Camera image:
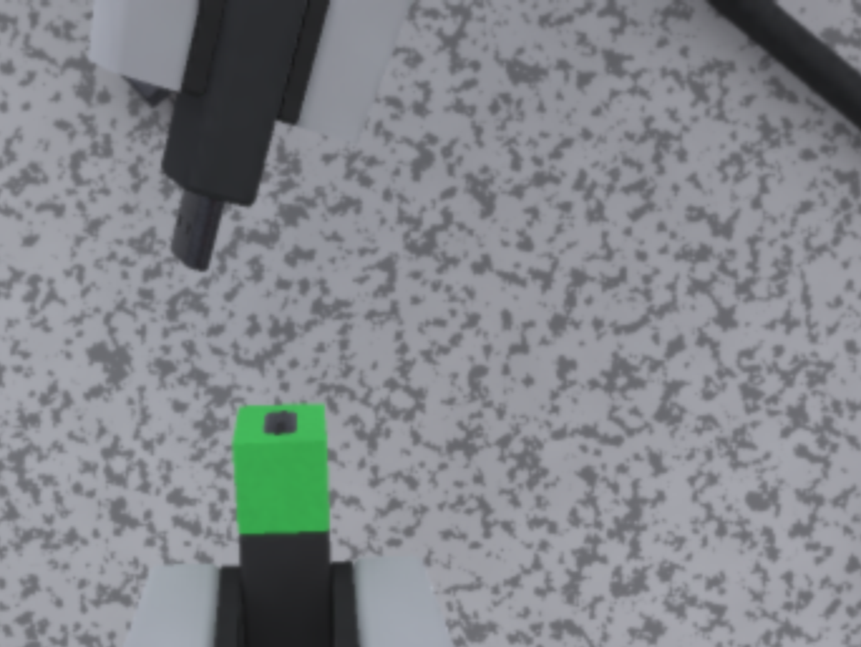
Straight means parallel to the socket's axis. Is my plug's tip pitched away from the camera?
Yes.
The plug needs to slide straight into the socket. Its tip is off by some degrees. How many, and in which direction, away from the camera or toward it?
2 degrees, away from the camera.
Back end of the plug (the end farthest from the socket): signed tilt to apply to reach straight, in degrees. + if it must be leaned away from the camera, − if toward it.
2°
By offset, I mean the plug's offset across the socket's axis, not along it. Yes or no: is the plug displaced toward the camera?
No
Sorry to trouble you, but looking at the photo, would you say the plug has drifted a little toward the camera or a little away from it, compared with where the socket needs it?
away
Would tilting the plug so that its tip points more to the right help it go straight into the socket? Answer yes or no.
yes
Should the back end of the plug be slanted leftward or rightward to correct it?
It should be slanted leftward.
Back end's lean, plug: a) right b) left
a
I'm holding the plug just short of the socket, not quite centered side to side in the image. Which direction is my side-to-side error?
Leftward.
